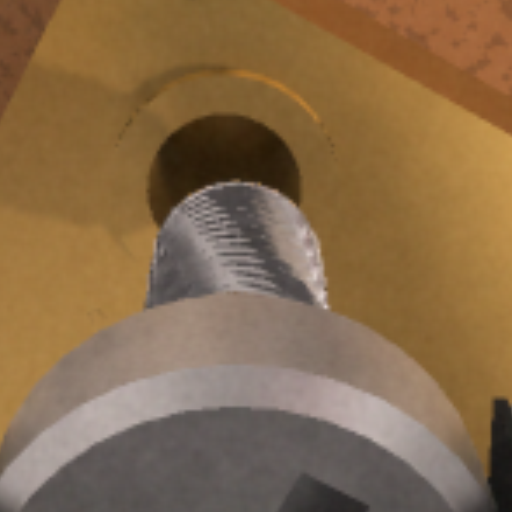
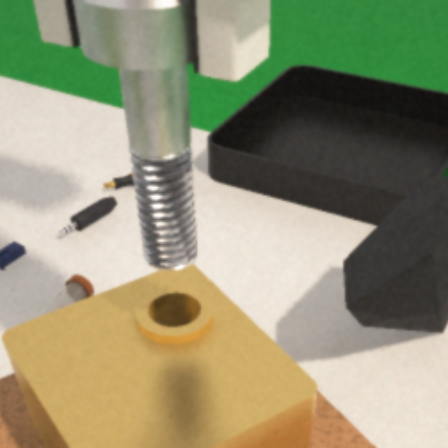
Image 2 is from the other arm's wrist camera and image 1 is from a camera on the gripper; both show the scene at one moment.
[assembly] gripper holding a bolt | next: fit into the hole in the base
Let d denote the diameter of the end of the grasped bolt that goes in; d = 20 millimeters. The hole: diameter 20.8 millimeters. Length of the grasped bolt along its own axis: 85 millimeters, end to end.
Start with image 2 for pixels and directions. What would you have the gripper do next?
Move the bolt 0.5 mm to the left and 2.2 mm further from the camera. Then guide it straight in.
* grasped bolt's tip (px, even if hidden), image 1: [236, 259]
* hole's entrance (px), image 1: [224, 190]
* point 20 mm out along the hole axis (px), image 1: [223, 232]
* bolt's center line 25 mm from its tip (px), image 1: [236, 331]
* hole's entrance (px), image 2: [174, 309]
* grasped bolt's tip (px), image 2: [170, 255]
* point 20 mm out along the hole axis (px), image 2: [170, 266]
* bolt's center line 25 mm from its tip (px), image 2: [164, 191]
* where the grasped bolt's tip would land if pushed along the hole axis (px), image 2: [176, 312]
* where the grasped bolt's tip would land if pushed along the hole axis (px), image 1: [236, 201]
